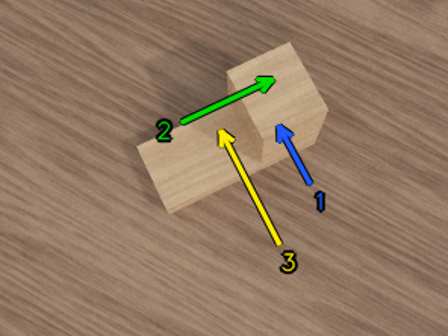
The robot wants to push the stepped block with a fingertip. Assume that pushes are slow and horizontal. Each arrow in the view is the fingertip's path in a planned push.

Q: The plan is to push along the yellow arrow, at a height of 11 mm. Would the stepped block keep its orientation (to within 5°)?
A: No
